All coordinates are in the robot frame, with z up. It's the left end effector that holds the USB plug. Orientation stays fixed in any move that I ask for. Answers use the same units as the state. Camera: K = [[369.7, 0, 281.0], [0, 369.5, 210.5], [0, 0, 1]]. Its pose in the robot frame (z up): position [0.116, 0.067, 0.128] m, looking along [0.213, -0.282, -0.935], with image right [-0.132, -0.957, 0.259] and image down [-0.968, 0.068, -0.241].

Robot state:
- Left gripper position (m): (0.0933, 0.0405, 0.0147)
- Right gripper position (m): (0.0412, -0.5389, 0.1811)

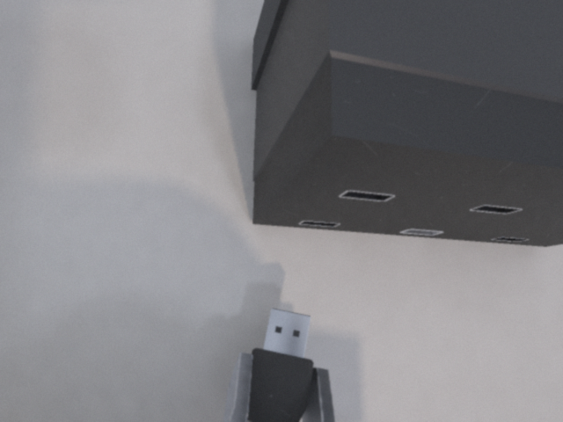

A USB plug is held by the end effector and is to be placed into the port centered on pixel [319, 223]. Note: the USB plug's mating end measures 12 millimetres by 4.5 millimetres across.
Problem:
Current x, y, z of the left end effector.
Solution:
(0.0933, 0.0405, 0.0147)
